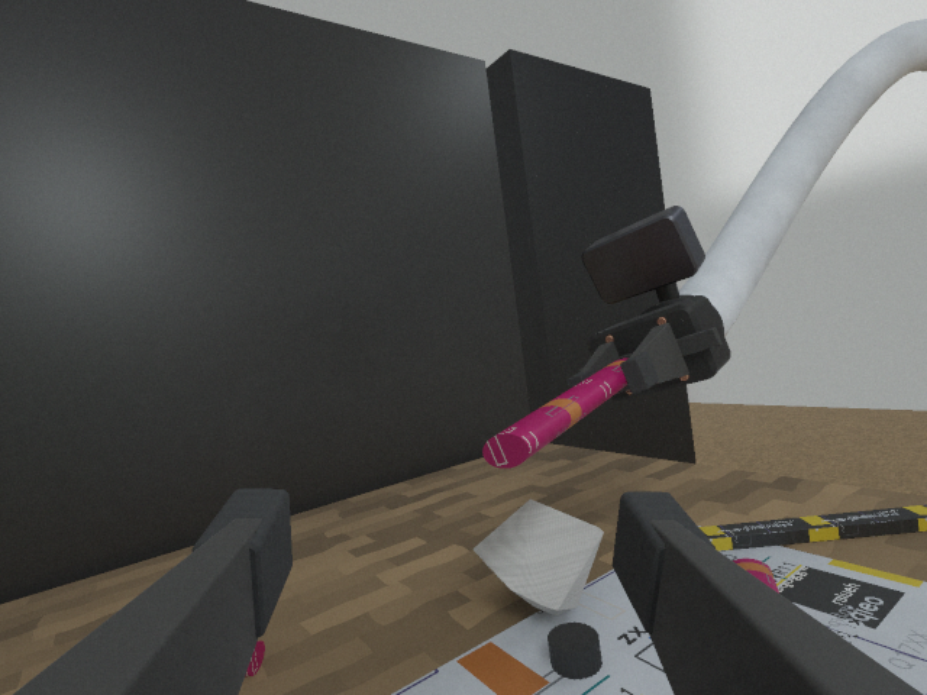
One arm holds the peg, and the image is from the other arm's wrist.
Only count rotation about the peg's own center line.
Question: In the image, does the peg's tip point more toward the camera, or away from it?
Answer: toward
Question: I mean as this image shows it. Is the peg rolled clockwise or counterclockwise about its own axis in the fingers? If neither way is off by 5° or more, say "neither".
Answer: neither
